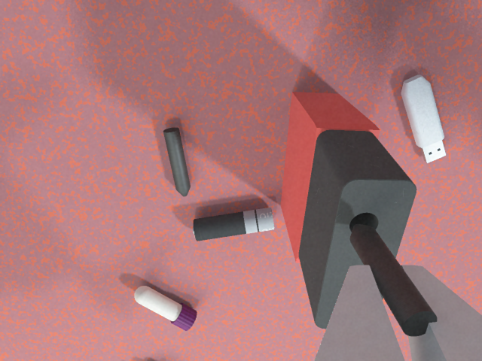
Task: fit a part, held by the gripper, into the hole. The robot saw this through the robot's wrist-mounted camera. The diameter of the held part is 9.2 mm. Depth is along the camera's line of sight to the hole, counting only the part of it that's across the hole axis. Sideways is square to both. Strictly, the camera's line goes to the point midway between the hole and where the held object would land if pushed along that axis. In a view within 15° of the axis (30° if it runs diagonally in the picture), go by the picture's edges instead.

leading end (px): [357, 227]
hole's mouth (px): [363, 224]
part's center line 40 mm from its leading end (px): [414, 316]
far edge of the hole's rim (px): [368, 234]
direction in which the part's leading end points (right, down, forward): [-0.13, -0.49, 0.86]
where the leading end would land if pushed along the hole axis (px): [355, 224]
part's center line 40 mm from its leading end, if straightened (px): [401, 318]

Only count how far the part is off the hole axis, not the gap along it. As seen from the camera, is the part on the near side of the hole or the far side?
near

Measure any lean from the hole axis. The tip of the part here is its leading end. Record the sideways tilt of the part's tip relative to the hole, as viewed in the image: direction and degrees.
Left, 5°

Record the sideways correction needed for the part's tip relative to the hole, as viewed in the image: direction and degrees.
Right, 5°
